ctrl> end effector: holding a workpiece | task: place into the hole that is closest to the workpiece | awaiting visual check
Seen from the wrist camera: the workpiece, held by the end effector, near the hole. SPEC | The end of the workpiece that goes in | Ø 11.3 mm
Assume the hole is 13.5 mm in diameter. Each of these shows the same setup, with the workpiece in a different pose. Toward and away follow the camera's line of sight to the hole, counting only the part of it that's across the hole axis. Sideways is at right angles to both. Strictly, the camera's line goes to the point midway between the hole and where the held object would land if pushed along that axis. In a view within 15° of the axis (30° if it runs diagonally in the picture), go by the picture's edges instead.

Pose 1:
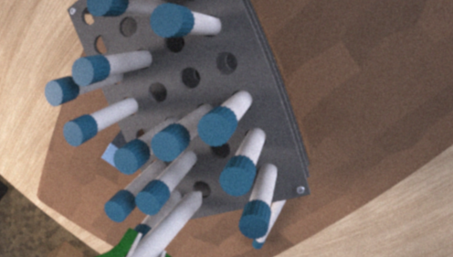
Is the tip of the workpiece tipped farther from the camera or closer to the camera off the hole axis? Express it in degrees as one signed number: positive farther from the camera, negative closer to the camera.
1

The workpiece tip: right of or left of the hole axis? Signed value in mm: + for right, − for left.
0.2
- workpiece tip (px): [199, 193]

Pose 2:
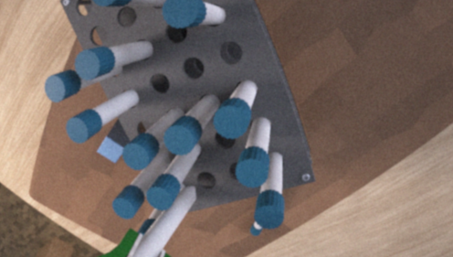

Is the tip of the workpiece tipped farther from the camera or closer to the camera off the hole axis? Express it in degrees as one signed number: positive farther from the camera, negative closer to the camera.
1

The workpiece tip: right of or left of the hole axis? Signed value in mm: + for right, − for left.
-5.8
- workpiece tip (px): [193, 187]

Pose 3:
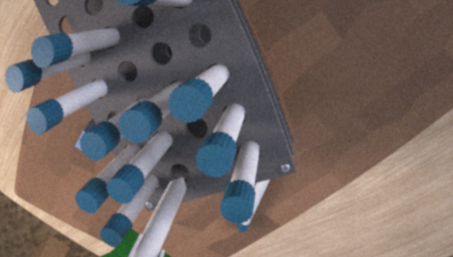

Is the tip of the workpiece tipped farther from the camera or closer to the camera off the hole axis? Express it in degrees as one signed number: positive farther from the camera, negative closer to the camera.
0

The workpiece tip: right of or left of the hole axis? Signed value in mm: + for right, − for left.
3.0
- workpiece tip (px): [181, 178]

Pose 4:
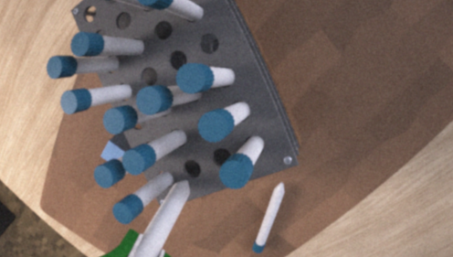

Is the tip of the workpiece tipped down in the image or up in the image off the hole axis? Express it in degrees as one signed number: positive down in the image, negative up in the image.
-9

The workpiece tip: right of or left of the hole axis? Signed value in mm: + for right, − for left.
3.3
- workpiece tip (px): [186, 181]

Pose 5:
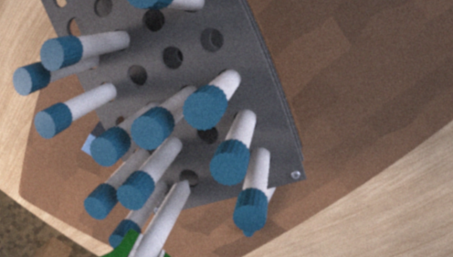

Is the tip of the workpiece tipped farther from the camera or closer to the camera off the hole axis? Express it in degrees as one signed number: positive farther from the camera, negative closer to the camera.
0

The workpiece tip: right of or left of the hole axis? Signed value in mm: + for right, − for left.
-0.5
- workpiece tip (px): [186, 181]

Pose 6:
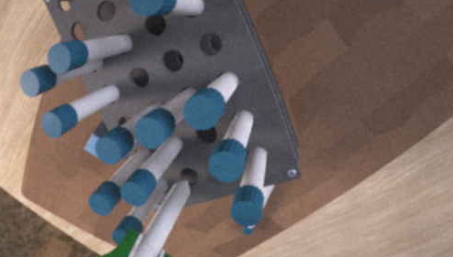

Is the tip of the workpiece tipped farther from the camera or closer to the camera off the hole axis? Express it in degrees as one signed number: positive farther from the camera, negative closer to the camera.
0

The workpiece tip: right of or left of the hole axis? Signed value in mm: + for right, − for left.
0.0
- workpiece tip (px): [186, 181]

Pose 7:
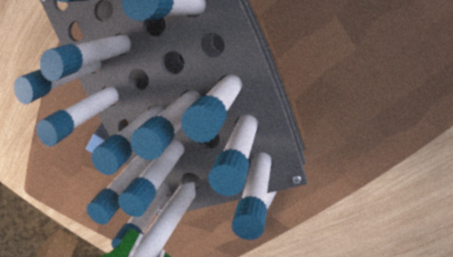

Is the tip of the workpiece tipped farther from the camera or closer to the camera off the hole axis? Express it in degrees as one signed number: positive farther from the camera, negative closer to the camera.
1

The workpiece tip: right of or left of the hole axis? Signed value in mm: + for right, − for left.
1.5
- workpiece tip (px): [192, 183]

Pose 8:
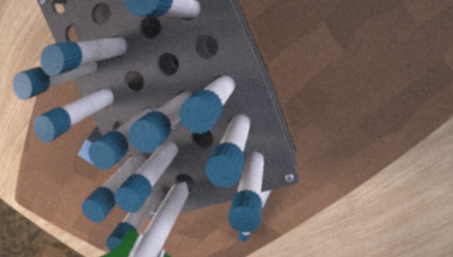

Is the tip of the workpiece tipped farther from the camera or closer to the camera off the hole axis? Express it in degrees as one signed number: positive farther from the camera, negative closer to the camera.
0

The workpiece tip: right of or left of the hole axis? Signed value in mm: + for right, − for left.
0.1
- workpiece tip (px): [184, 183]
